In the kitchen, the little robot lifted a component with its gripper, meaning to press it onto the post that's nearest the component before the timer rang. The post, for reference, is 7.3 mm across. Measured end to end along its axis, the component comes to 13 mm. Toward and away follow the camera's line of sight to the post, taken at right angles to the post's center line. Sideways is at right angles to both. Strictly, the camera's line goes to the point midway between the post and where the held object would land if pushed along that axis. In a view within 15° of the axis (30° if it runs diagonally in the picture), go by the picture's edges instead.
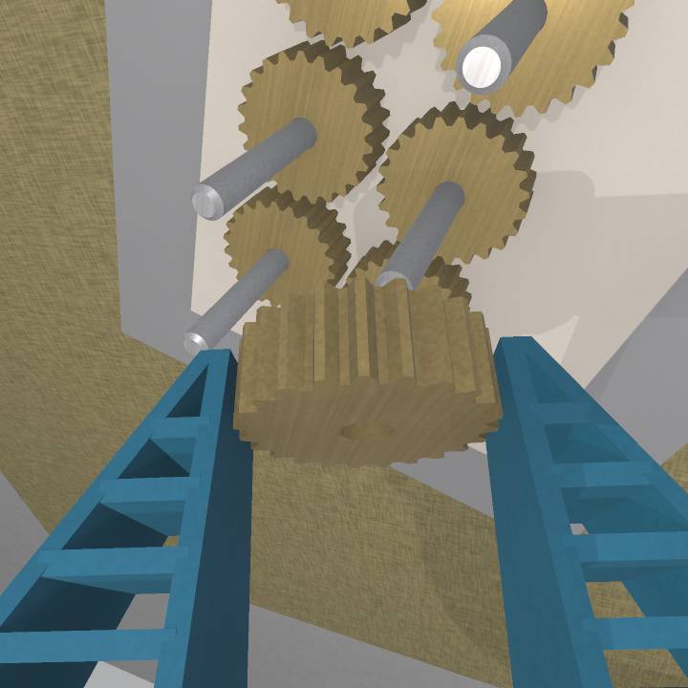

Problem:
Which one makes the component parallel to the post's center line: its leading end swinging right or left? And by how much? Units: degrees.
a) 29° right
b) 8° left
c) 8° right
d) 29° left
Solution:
a
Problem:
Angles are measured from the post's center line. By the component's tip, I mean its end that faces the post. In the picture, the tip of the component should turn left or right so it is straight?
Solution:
right
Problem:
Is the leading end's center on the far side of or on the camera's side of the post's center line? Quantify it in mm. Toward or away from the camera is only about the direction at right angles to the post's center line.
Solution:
Camera's side, 3 mm
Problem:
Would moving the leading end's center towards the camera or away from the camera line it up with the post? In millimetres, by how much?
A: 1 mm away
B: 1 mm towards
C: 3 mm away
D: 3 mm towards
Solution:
C
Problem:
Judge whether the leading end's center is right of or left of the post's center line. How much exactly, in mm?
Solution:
Right, 1 mm
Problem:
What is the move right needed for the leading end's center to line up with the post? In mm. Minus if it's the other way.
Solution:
-1
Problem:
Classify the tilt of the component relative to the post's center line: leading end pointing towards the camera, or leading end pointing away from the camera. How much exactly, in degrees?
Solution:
Towards, 15°
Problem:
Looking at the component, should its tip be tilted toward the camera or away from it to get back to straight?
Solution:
away
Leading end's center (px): [363, 347]
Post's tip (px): [391, 292]
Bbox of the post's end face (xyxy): [378, 280, 405, 303]
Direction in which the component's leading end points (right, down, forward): [-0.02, -0.88, 0.47]
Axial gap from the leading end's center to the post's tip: 20 mm
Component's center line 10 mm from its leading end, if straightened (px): [338, 390]
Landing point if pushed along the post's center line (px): [403, 280]
